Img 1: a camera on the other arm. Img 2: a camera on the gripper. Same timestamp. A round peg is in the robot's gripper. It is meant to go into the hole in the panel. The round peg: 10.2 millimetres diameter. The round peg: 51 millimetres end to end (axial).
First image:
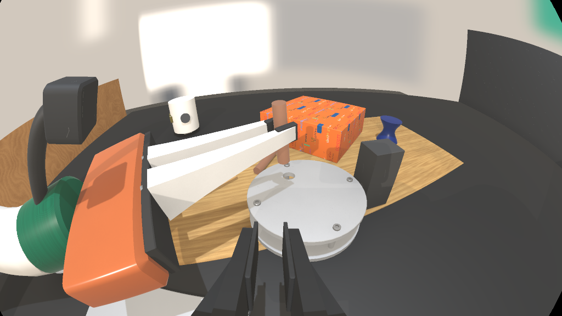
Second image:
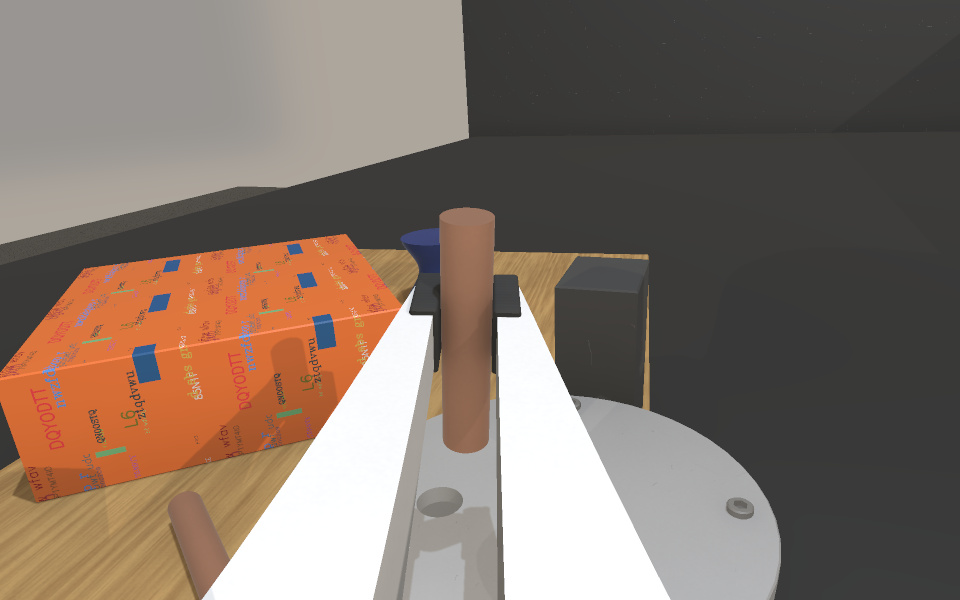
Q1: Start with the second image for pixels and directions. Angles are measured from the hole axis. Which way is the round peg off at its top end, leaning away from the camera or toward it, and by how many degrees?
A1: Toward the camera, 7.0°
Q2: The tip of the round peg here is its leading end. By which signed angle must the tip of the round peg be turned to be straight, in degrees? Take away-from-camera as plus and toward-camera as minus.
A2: -7.0°
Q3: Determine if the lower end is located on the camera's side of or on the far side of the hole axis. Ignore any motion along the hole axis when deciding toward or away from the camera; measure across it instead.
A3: camera's side
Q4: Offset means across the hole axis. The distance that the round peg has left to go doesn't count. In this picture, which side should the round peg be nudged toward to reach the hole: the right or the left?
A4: It should be nudged toward the left.
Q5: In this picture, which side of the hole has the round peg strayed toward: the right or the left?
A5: It has strayed toward the right.
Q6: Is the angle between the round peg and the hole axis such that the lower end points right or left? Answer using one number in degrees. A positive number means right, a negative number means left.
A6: -3.1
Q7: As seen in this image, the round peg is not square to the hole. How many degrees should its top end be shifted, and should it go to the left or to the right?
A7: 3.1 degrees, to the left
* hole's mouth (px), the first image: x=288, y=175
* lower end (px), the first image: x=283, y=160
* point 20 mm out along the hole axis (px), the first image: x=289, y=158
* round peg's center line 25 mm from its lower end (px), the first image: x=281, y=134
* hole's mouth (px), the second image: x=439, y=501
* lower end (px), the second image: x=465, y=437
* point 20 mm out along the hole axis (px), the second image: x=433, y=433
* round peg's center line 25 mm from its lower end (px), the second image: x=466, y=340
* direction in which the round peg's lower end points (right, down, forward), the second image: [-0.02, 0.89, 0.45]
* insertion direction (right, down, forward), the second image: [0.05, 0.94, 0.34]
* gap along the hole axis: 26 mm
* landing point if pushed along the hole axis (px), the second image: x=472, y=532
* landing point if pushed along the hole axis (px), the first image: x=283, y=184
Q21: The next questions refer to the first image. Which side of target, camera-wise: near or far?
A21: Near.
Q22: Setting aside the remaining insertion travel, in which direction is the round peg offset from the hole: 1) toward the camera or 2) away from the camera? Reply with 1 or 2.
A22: 1
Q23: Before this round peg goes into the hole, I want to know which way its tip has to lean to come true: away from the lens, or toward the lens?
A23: Toward the lens
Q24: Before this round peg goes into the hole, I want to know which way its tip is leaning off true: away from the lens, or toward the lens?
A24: Away from the lens
